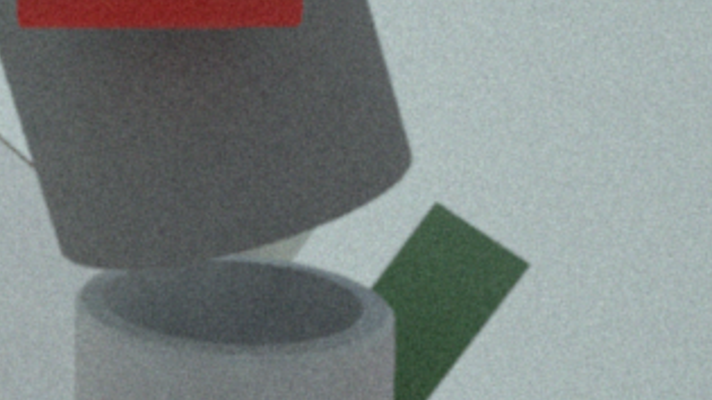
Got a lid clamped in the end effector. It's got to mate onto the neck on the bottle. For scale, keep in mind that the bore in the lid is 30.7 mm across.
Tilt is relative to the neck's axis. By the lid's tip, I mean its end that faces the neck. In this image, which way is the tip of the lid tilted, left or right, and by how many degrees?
Right, 17 degrees
